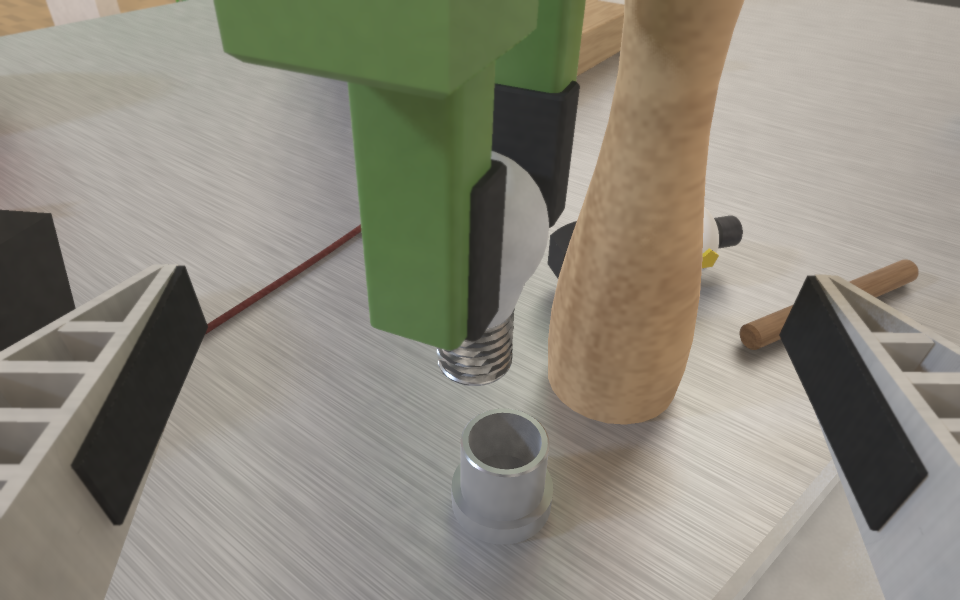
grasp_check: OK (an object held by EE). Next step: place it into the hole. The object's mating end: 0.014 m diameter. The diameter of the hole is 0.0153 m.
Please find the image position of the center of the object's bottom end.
[475, 360]

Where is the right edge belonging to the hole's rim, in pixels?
[541, 441]

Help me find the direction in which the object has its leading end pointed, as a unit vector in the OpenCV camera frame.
[0.01, 0.75, 0.66]

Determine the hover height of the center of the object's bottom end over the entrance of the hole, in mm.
24.2

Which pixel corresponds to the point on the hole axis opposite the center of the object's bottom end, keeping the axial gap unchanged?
[510, 352]

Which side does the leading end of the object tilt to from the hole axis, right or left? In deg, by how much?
2° right

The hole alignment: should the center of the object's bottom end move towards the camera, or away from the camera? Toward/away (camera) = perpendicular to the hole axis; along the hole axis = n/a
away

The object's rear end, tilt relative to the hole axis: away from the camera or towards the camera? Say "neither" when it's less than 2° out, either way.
towards

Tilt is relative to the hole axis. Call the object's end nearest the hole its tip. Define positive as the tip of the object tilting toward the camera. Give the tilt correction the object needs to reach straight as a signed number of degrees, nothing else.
4

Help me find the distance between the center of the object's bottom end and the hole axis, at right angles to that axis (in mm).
6.9
